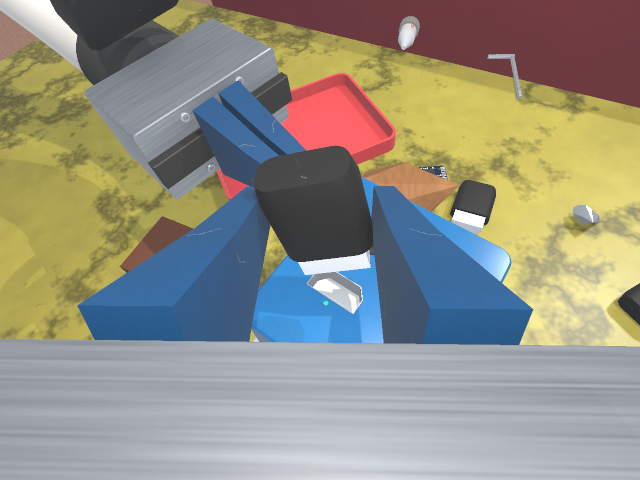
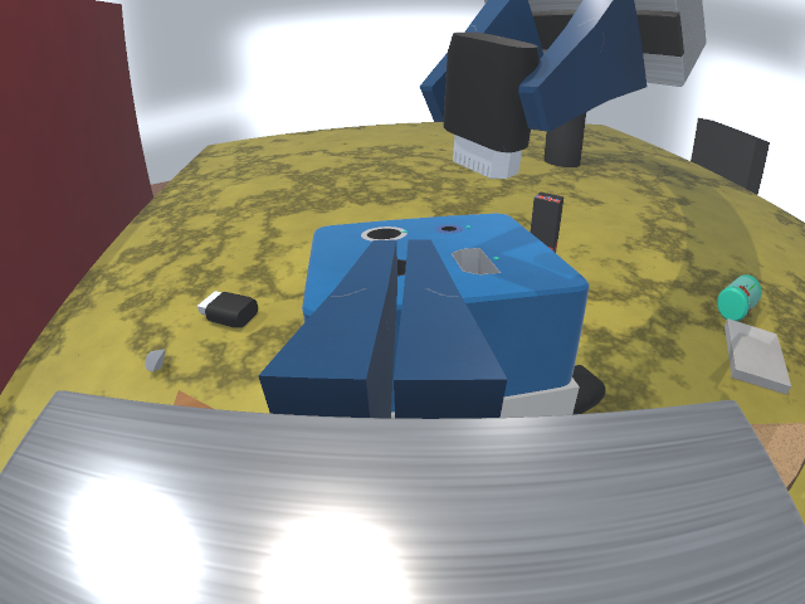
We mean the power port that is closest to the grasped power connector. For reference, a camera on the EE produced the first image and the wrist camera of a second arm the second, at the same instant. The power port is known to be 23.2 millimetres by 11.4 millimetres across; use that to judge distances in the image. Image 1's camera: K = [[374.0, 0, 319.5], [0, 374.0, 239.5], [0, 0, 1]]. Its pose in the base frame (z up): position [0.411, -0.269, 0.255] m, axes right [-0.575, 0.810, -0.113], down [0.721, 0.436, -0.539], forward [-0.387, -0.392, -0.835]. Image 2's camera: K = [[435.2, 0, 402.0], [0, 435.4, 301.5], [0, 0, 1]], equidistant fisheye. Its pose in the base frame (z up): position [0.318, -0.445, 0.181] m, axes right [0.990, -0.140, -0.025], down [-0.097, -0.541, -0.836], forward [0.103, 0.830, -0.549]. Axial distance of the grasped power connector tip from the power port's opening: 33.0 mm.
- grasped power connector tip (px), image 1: x=337, y=258
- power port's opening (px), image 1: x=337, y=287
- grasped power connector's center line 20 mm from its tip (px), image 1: x=322, y=222
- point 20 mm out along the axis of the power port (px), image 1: x=337, y=267
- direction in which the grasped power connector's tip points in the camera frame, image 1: [0.26, 0.60, 0.76]
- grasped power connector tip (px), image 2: x=481, y=165
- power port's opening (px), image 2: x=473, y=260
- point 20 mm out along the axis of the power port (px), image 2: x=474, y=205
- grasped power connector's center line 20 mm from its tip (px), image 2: x=487, y=108
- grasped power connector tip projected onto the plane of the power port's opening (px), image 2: x=479, y=258
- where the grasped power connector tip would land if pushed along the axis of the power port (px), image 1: x=336, y=294

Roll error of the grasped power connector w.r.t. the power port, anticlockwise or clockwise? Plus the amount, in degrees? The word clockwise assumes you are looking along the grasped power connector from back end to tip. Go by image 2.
34° anticlockwise

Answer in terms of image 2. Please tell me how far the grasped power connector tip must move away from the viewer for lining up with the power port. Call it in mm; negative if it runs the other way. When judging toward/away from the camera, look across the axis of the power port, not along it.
-2.1

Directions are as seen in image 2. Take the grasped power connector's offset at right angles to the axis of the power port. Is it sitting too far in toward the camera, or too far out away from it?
Too far out away from it

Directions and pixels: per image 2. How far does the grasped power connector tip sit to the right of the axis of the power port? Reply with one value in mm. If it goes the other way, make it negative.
+2.0

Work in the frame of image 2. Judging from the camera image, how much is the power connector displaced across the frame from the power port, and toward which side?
2.0 mm toward the right

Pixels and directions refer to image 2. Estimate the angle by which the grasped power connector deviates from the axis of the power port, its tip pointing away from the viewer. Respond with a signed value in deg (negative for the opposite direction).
+15

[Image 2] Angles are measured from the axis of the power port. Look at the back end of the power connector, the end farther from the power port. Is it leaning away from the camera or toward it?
Toward it

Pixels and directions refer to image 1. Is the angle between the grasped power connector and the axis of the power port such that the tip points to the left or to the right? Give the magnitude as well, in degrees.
14° right
